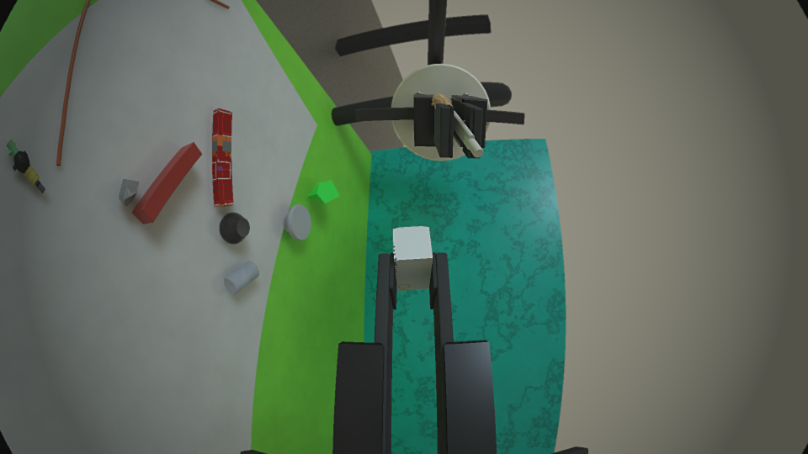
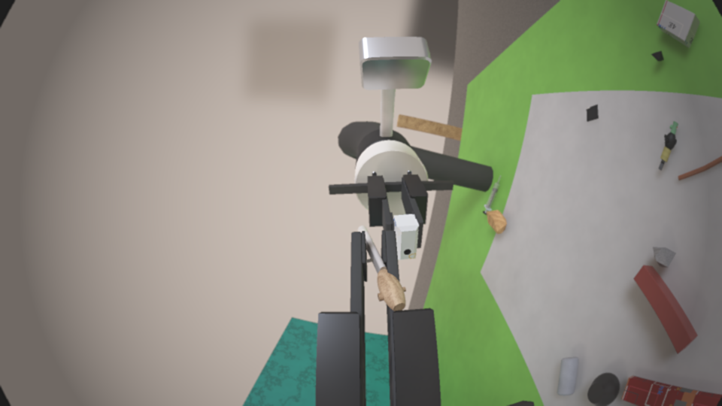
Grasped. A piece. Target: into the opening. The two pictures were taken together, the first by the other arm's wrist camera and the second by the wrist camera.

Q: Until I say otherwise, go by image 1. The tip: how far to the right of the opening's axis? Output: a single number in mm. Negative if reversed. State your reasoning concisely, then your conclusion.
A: Tip at (478, 153), opening at (410, 249)
Gap along the axis ≈ 21.6 mm
Pushed straight in, it lands at (492, 192)
Its miss has a component of 90.2 px to the right
Scale that way ≈ 2.52 px/mm
Offset = 90.2 / 2.52 = 35.8 mm
Answer: 35.8
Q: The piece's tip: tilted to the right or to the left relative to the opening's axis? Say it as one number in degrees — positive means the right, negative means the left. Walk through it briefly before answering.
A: Tip at (478, 153)
50 mm back along its center line: (437, 98)
If it were straight, that would be at (456, 96)
The difference has a component of 18.9 px to the left
At about 1.85 px/mm, that's 18.9 / 1.85 = 10.2 mm
Its rear end leans asin(10.2 / 50) = 12° that way, so its tip points to the right
Answer: 12
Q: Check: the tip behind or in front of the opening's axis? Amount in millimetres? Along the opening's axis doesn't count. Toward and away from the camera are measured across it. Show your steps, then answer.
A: Image 1: tip at (478, 153), opening at (410, 249)
Image 2: tip at (361, 229), opening at (407, 252)
Let g be the gap along the axis, d the offset away from image 1's camera, and s the offset to the right in image 1
s ≈ 35.8 mm
In image 1 it looks 36.4 mm out along the axis: 0.85 g - 0.52 d + 0.09 s = 36.4
In image 2 it looks -17.7 mm out along the axis: 0.65 g + 0.67 d - 0.35 s = -17.7
Solving: g = 21.5 mm, d = -28.6 mm
Answer: In front, 28.6 mm
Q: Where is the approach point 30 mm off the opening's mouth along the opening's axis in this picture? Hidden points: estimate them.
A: (407, 198)
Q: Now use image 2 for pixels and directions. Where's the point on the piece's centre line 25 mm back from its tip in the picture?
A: (376, 260)
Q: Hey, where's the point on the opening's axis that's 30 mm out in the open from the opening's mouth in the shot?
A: (417, 284)
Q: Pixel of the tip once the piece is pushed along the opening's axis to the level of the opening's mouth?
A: (360, 208)
